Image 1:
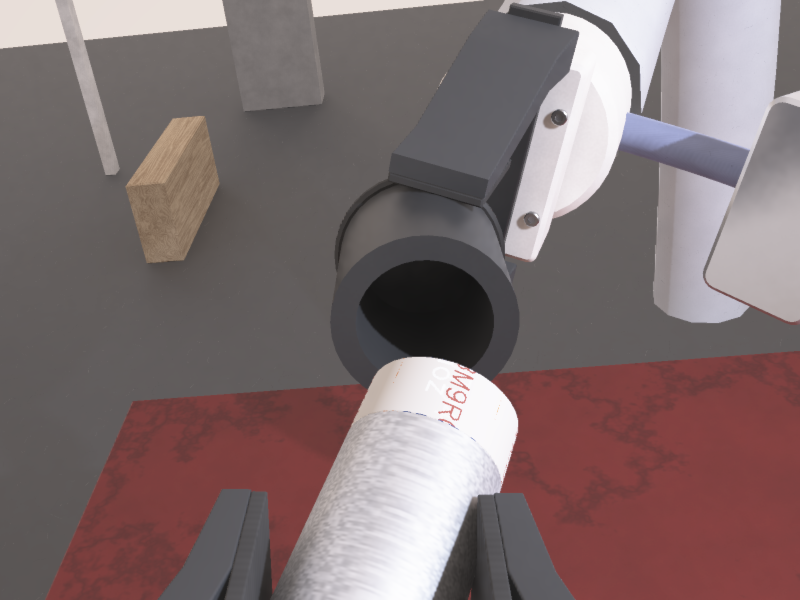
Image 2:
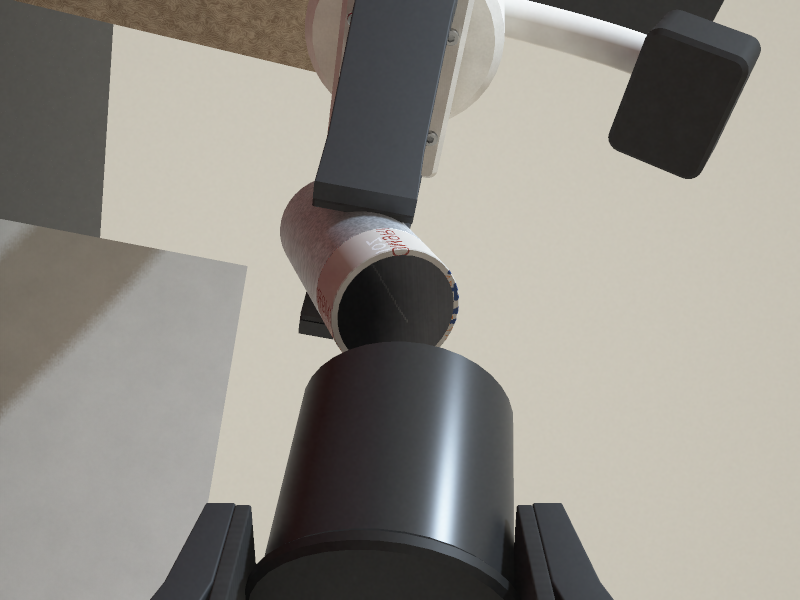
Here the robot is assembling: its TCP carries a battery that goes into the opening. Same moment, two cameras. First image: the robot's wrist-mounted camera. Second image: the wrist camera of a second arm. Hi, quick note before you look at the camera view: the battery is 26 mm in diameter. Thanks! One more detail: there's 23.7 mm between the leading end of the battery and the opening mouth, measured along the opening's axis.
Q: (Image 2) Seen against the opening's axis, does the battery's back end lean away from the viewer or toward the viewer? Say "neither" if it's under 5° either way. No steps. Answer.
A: Away
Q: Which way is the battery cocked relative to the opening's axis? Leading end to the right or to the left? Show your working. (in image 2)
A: Leading end at (396, 312)
50 mm back along its center line: (332, 227)
If it were straight, that would be at (417, 172)
The difference has a component of 77.8 px to the left
At about 4.19 px/mm, that's 77.8 / 4.19 = 18.6 mm
Its back end leans asin(18.6 / 50) = 22° that way, so its leading end points to the right
=> Right
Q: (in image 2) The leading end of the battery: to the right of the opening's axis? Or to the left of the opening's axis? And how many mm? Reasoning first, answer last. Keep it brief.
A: Leading end at (396, 312), opening at (406, 418)
Gap along the axis ≈ 23.7 mm
Pushed straight in, it lands at (383, 404)
Its miss has a component of 25.0 px to the left
Scale that way ≈ 5.83 px/mm
Offset = 25.0 / 5.83 = 4.3 mm
=> Left, 4.3 mm
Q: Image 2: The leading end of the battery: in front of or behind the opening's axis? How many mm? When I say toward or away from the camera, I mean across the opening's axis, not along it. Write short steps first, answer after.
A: Image 2: leading end at (396, 312), opening at (406, 418)
Image 1: leading end at (443, 408), opening at (424, 324)
Let g be the gap along the axis, d the offset away from image 2's camera, and s the offset to the right in image 2
s ≈ -4.3 mm
In image 2 it looks 19.7 mm out along the axis: 0.75 g - 0.66 d - 0.01 s = 19.7
In image 1 it looks 2.1 mm across the axis (right is positive): -0.99 d + 0.16 s = 2.1
Solving: g = 23.7 mm, d = -2.8 mm
=> In front, 2.8 mm
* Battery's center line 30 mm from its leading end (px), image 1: (384, 563)
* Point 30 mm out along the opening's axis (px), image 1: (430, 405)
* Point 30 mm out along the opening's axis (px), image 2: (420, 304)
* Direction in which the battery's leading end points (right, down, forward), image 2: [0.31, 0.39, -0.87]
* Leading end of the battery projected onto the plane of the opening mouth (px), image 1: (437, 345)
